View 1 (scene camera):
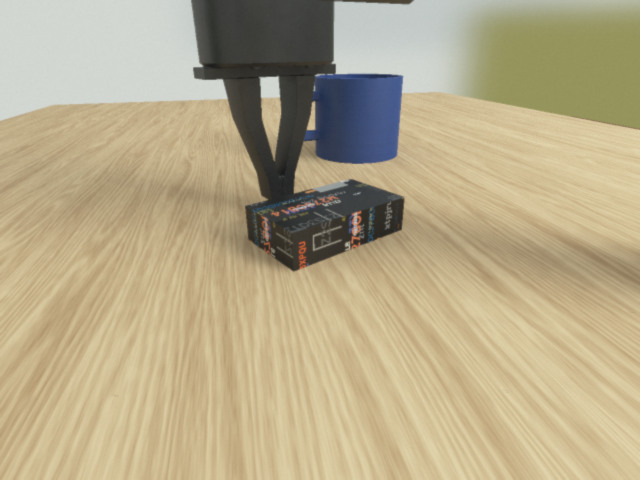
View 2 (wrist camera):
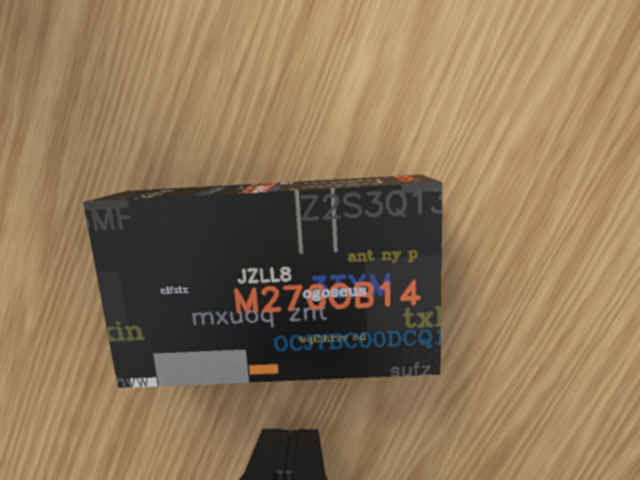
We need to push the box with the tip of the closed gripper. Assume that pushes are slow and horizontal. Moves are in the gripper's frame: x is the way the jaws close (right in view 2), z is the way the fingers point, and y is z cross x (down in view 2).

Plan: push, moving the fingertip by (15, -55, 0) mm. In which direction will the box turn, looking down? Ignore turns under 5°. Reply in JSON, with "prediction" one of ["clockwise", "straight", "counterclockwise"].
{"prediction": "counterclockwise"}
